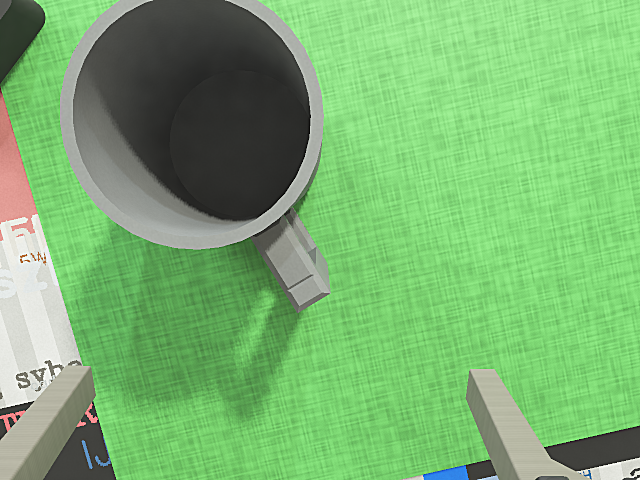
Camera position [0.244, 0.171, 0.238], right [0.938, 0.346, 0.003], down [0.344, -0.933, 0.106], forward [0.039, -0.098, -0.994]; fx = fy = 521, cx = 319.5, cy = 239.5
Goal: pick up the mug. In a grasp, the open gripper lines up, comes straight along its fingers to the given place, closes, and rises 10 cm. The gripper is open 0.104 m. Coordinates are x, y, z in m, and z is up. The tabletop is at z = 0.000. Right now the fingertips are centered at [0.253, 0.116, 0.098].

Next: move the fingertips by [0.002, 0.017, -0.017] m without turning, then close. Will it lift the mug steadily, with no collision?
No.
